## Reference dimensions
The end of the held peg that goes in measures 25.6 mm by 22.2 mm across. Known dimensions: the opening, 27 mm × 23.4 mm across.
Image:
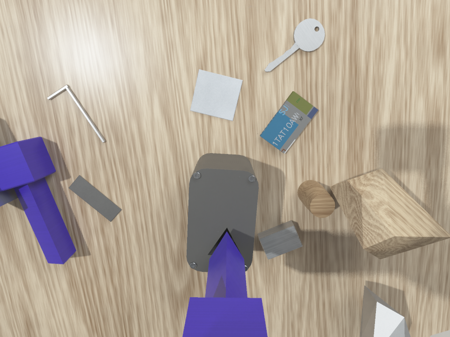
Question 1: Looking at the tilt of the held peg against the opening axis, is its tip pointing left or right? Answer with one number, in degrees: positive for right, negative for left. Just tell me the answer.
+1
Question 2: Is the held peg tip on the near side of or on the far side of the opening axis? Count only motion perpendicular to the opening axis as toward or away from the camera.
Near side
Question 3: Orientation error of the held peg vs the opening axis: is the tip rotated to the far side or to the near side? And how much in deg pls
Near side, 1 deg
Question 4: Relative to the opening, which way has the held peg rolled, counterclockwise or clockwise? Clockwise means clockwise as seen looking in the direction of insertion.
Counterclockwise
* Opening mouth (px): (225, 246)
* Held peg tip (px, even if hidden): (226, 249)
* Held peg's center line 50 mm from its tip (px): (226, 290)
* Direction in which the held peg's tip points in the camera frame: [0.01, -0.24, 0.97]
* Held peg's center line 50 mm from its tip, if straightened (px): (227, 289)
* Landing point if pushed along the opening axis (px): (226, 244)
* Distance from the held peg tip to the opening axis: 2.2 mm
